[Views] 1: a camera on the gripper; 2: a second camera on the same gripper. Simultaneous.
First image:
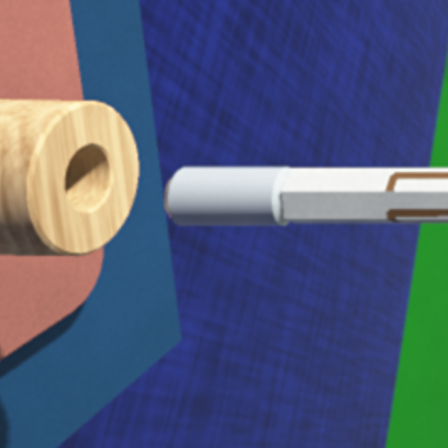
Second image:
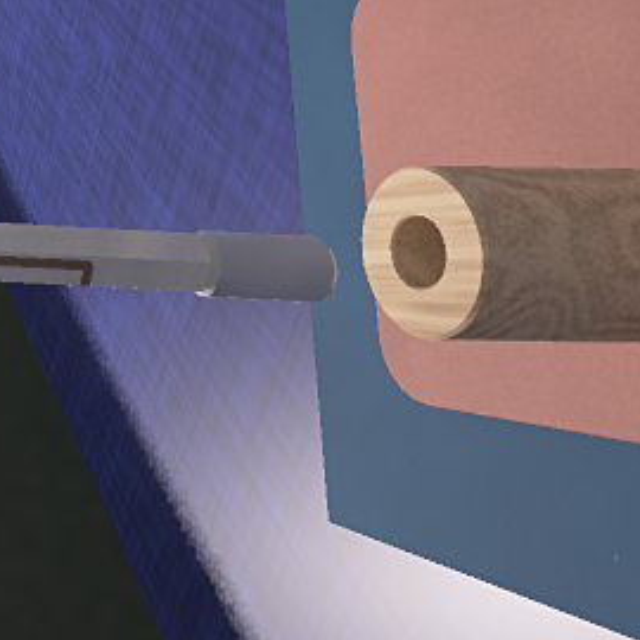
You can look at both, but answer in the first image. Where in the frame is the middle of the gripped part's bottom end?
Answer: (176, 196)
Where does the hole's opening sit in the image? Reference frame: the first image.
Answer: (90, 178)
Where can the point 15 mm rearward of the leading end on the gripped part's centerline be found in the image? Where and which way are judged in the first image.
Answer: (303, 196)
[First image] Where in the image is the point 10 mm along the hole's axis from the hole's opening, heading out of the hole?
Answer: (172, 179)
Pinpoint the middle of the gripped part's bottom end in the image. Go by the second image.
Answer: (322, 269)
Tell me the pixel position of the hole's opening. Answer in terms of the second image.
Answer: (417, 251)
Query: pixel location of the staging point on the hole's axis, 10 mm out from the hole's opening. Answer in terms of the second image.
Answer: (326, 250)
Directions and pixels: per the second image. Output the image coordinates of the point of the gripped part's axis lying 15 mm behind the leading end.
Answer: (183, 262)
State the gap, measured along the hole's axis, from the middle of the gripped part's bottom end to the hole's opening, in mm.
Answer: 12
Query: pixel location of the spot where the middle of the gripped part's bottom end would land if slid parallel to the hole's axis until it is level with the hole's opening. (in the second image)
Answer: (428, 271)
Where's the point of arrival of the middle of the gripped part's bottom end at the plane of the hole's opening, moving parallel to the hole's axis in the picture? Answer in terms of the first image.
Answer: (79, 195)
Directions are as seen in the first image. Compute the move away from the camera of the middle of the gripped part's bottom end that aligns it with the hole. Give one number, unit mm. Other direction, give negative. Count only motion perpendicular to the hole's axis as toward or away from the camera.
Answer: 2
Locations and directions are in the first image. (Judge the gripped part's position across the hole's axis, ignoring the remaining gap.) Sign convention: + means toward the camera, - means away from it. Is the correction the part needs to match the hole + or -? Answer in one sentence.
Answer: The correction is -.
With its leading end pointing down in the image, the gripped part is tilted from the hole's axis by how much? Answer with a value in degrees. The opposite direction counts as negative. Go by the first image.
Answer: 1
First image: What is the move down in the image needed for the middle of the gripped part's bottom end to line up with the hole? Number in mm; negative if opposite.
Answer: -2
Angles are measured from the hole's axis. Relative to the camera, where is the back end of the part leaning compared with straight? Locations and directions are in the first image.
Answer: Away from the camera
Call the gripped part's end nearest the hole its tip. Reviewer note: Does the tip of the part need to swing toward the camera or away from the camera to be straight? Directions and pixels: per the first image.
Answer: The tip needs to swing 2° away from the camera.
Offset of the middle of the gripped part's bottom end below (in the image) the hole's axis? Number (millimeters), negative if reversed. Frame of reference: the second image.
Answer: 2
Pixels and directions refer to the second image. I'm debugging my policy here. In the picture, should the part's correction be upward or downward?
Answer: Upward
